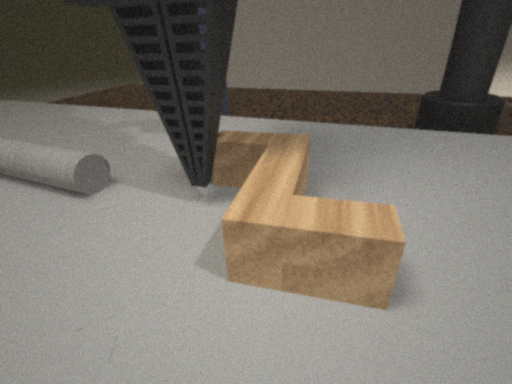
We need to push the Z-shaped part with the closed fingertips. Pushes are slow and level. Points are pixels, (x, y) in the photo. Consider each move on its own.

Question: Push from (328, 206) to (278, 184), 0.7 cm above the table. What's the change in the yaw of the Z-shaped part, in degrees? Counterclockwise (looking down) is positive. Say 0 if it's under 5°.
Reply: 11

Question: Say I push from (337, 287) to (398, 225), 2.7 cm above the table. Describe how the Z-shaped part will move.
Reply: It slides, and turns counterclockwise by about 15° (seen from above).

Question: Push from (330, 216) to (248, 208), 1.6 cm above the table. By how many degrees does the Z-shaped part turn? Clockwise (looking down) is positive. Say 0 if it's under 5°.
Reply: 20
